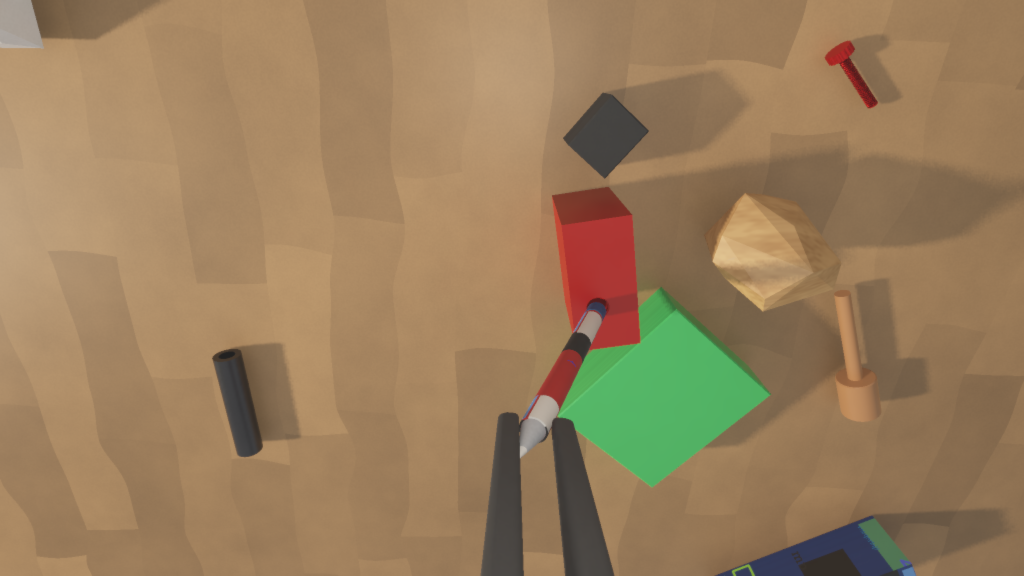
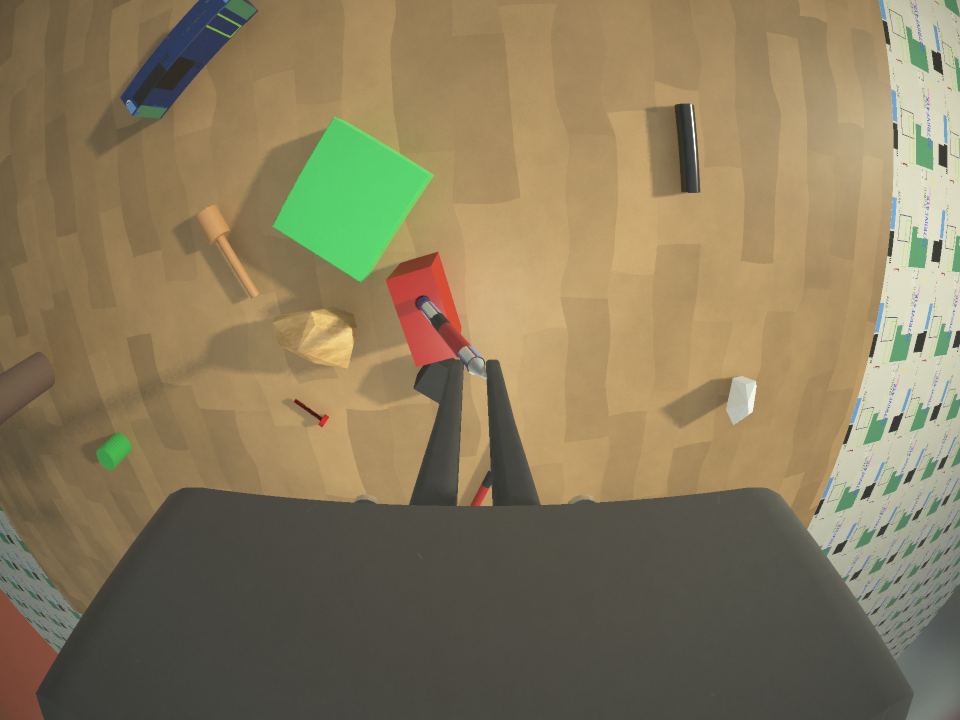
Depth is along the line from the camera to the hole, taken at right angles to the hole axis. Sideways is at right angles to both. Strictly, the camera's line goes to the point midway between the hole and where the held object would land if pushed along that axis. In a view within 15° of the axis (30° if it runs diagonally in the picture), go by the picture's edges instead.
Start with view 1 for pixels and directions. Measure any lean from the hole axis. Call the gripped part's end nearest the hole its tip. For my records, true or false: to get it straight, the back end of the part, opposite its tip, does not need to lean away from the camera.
False

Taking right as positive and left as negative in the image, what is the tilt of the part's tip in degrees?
16.5°

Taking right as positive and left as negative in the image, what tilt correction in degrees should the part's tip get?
-16.5°
